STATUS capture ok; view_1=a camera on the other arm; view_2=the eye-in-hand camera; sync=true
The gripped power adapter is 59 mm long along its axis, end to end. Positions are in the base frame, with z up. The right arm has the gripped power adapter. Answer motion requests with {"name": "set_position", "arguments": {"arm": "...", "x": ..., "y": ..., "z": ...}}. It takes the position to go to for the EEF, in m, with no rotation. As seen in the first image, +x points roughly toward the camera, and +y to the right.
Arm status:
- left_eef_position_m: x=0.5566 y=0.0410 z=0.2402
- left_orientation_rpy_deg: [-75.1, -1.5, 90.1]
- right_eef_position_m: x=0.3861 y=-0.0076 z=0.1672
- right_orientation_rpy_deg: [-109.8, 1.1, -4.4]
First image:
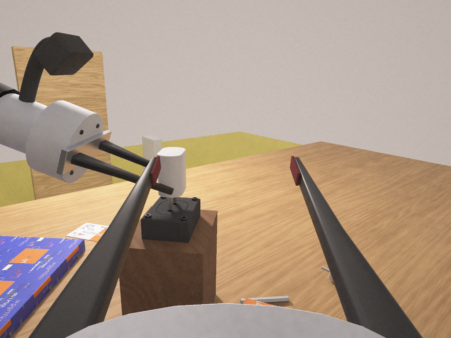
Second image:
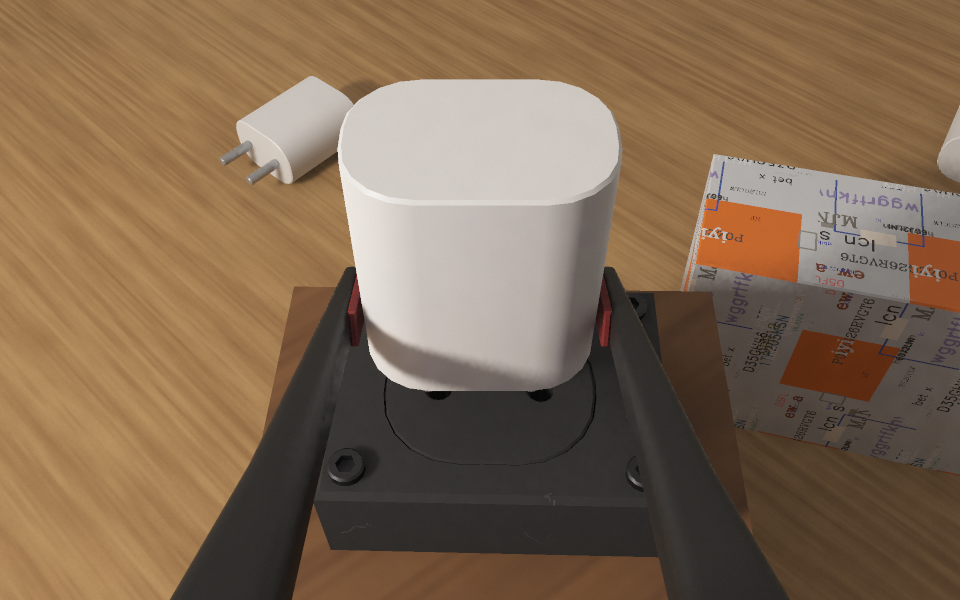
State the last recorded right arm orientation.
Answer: [-109.8, 1.1, -4.4]
